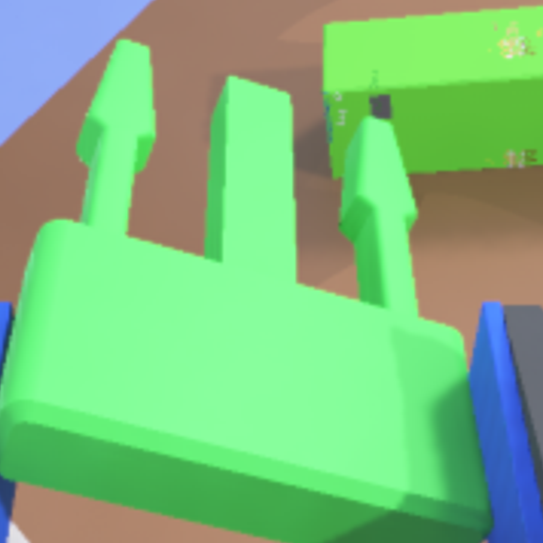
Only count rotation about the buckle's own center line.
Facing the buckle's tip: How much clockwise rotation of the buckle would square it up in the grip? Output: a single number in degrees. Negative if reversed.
20.0

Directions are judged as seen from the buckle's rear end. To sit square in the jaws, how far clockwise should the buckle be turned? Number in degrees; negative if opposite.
-20.0
